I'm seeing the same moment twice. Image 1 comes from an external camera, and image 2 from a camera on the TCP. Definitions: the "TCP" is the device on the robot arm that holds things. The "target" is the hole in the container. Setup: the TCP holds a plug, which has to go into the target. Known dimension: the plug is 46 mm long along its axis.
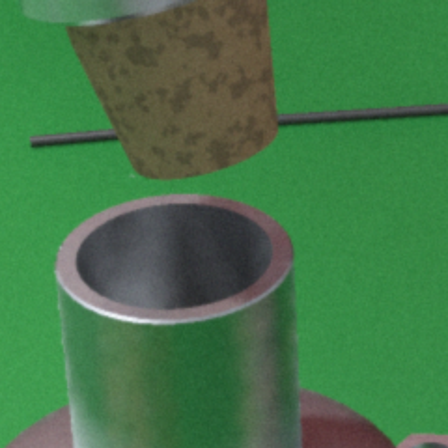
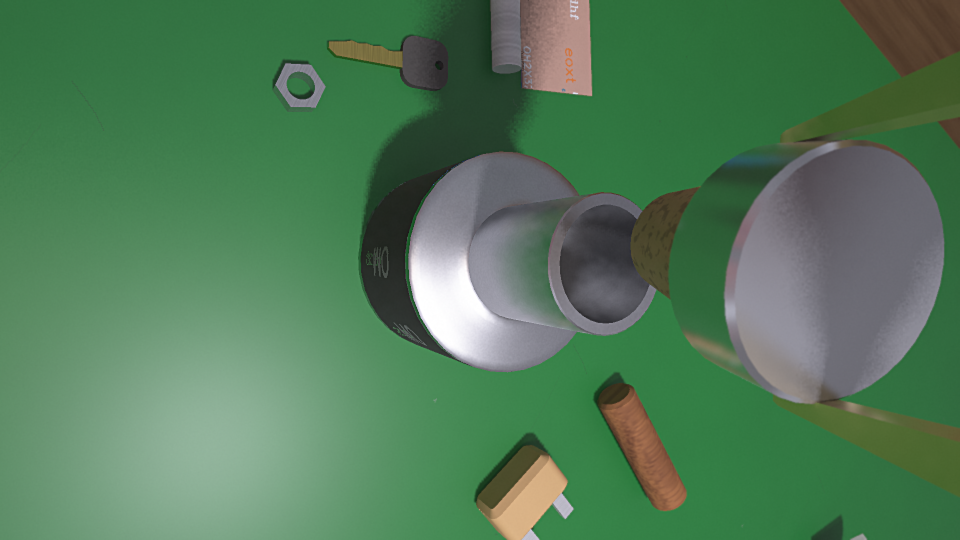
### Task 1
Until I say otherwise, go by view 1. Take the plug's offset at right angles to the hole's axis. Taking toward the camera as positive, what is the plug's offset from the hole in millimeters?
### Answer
1.4 mm
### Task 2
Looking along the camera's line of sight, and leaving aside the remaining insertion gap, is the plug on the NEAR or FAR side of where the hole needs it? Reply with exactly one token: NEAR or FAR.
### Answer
NEAR
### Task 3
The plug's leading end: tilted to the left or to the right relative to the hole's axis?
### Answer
right
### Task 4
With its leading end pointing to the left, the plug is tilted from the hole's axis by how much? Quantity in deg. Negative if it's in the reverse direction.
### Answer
-11.5
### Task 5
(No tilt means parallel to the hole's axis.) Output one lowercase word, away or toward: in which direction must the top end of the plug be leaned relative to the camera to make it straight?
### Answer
toward
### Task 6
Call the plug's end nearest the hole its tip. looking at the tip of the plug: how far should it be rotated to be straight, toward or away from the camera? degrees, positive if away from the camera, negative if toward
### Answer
+9.7°
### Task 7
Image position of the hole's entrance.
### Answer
(174, 254)
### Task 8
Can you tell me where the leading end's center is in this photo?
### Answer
(205, 146)
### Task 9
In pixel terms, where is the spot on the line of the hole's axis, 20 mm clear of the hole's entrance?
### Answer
(166, 147)
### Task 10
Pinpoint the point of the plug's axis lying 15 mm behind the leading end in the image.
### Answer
(180, 58)
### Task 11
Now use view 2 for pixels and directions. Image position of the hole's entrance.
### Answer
(608, 264)
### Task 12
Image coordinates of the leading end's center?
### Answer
(674, 241)
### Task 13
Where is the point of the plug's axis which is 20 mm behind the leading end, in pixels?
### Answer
(732, 253)
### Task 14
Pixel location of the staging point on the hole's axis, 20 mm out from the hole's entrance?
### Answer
(664, 265)
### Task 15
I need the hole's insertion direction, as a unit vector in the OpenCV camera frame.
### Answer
[-0.46, -0.02, 0.89]
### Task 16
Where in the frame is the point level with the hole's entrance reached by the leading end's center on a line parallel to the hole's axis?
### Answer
(616, 243)
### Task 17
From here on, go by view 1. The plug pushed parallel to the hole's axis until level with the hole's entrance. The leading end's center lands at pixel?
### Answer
(212, 257)
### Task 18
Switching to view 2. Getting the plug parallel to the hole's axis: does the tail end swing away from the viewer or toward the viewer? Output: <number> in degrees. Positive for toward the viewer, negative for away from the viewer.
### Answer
-12.2
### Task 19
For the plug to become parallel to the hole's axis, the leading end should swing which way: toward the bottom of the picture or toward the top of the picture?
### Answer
down
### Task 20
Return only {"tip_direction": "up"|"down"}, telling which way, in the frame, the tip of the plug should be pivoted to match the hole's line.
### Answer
{"tip_direction": "down"}
